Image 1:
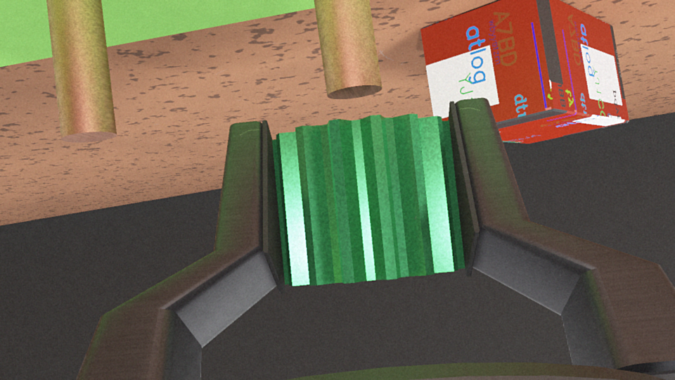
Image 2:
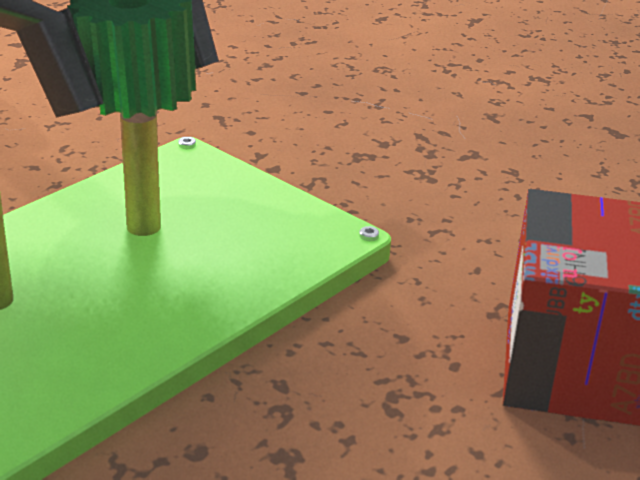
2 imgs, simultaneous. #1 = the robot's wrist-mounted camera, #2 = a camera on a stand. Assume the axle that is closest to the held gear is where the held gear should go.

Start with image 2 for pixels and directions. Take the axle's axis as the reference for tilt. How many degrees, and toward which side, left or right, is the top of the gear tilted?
2 degrees, left

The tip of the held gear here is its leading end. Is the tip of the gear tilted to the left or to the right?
The tip is tilted to the right.
